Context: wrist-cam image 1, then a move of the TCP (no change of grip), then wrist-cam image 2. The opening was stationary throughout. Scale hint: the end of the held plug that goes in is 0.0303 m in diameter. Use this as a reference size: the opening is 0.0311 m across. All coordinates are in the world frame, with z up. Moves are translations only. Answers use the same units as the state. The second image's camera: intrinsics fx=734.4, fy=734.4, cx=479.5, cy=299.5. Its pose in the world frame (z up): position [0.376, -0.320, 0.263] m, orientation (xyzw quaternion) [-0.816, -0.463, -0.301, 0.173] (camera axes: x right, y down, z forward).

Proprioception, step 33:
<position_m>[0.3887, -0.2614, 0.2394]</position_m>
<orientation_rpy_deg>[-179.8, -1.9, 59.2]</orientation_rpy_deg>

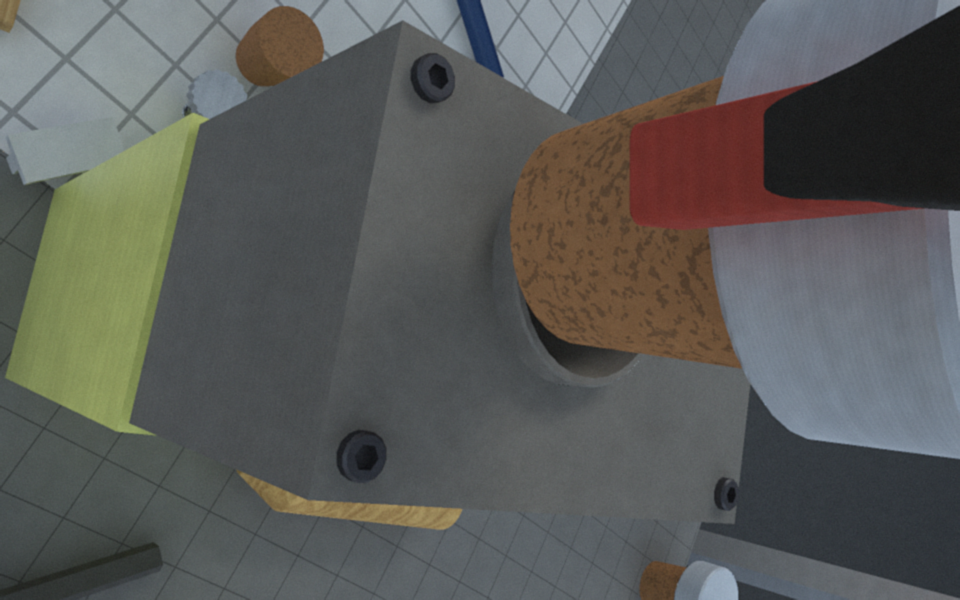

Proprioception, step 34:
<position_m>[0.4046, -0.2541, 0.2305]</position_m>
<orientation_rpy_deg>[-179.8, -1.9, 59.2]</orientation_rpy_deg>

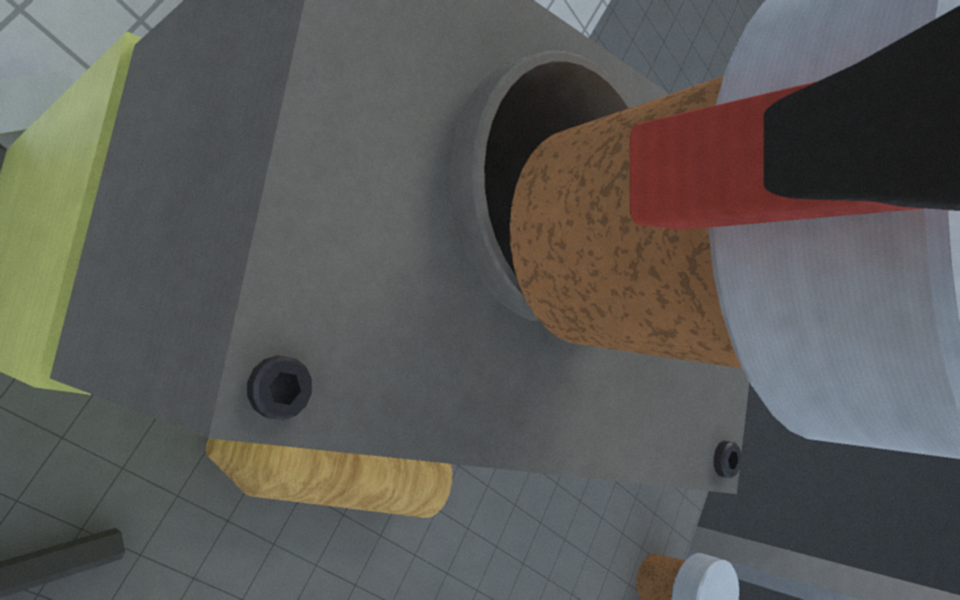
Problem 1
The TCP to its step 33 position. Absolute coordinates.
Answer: [0.3887, -0.2614, 0.2394]
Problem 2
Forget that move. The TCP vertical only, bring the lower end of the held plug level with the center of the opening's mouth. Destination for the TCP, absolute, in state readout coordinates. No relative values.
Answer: [0.4046, -0.2541, 0.2299]
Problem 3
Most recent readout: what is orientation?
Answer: [-179.8, -1.9, 59.2]
